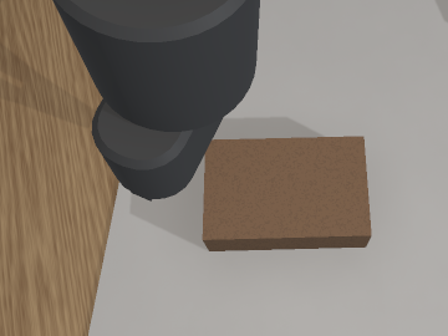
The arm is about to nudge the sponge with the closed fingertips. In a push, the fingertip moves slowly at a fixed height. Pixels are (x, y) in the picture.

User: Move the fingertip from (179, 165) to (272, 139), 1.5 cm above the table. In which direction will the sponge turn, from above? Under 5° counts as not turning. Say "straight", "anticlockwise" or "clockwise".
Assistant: clockwise
